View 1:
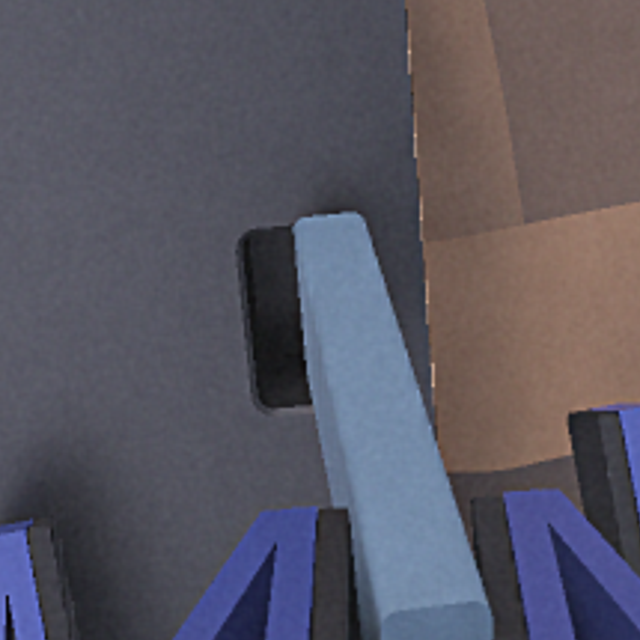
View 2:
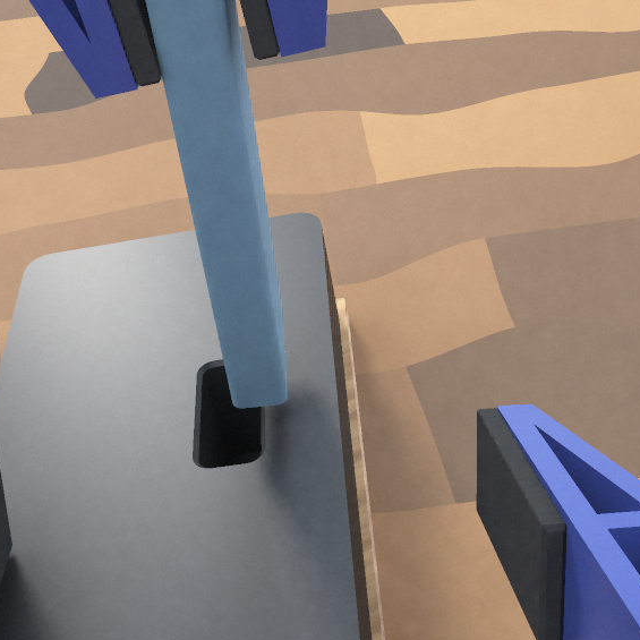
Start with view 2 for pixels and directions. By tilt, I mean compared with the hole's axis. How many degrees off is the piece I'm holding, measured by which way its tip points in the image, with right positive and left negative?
-2°
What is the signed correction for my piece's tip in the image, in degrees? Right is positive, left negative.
2°
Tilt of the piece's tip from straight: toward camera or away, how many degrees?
Away, 7°
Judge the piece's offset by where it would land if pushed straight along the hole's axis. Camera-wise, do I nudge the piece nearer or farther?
nearer
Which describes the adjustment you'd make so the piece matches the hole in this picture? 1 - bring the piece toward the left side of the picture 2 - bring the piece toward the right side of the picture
1
